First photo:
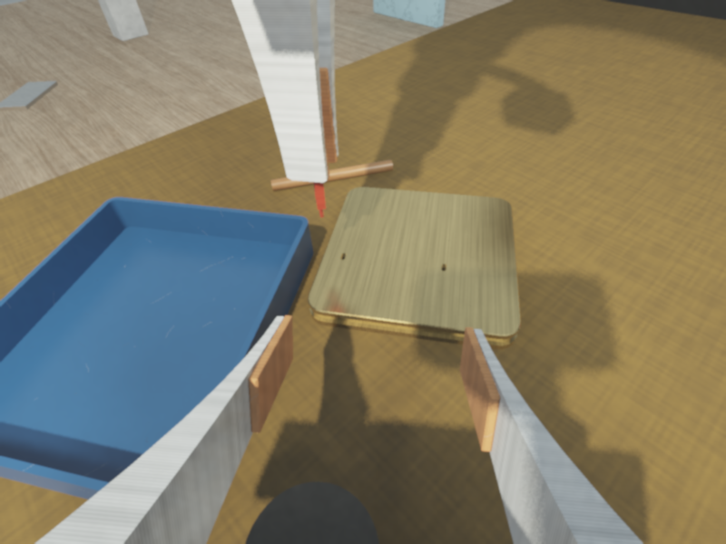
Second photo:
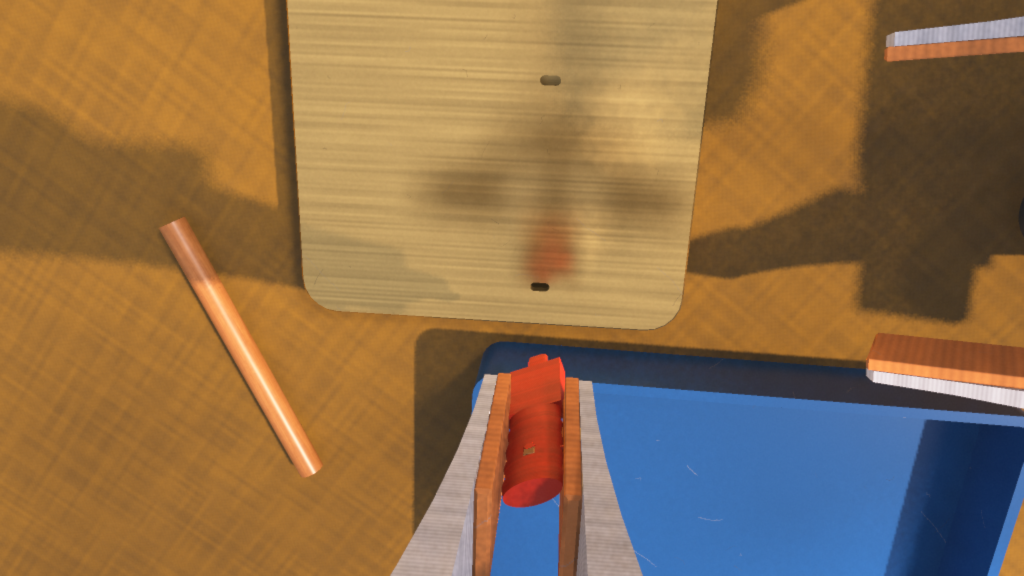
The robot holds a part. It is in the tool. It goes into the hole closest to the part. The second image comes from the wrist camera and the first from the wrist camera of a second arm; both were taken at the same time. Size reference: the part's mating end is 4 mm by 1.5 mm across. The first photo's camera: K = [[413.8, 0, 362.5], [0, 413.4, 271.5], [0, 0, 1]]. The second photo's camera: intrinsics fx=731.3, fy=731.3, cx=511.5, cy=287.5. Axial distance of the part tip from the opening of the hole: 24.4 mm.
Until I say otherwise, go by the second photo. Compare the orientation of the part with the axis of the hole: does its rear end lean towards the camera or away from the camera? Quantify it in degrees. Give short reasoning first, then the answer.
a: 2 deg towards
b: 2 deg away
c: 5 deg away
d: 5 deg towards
Leading end at (538, 358)
50 mm back along its center line: (532, 492)
If it were straight, that would be at (524, 504)
The difference has a component of 12.5 px towards the camera
At about 6.07 px/mm, that's 12.5 / 6.07 = 2.1 mm
Its rear end leans asin(2.1 / 50) = 2° that way, so its leading end points away from the camera
Final answer: a
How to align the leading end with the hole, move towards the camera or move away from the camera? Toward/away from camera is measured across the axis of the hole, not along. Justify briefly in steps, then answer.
The second photo: leading end at (538, 358), hole at (539, 287)
The first photo: leading end at (321, 214), hole at (343, 256)
Let g be the gap along the axis, d the offset away from the second photo's camera, and s the offset to the right in the second photo
s ≈ 1.2 mm
In the second photo it looks 14.7 mm out along the axis: 0.32 g + 0.95 d - 0.01 s = 14.7
In the first photo it looks 18.6 mm out along the axis: 0.72 g + 0.24 d - 0.65 s = 18.6
Solving: g = 24.5 mm, d = 7.2 mm
Final answer: Towards
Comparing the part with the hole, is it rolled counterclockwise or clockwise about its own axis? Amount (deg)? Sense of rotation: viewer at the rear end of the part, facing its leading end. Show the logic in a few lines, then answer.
Across its leading end, its midline runs from (529, 361) to (547, 355)
Matched to the hole, that would run from (528, 358) to (547, 359)
So it's rolled about 22° counterclockwise
Final answer: Counterclockwise, 22 deg
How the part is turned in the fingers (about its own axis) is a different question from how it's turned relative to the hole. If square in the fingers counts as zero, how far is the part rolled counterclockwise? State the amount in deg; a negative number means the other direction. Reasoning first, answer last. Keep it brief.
Across its leading end, its midline runs from (529, 361) to (547, 355)
Square in the fingers, that would run from (528, 358) to (547, 359)
So it's rolled about 22° counterclockwise
Final answer: 22
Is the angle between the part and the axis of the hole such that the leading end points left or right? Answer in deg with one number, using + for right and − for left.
-1
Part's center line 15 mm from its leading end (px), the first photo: (318, 185)
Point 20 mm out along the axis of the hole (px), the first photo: (339, 223)
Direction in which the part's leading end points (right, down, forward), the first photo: [0.01, 0.67, 0.74]
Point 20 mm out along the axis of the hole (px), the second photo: (536, 317)
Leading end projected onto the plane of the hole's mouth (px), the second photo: (542, 316)
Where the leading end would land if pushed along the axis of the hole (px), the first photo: (327, 256)
